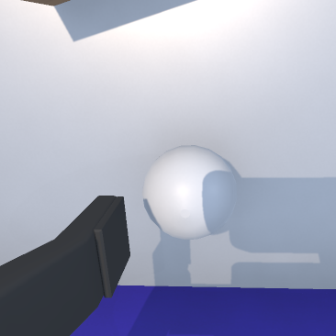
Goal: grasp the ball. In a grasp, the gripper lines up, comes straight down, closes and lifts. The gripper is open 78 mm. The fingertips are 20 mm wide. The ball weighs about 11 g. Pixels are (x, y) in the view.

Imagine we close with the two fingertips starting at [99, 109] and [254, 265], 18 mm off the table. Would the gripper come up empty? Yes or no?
No
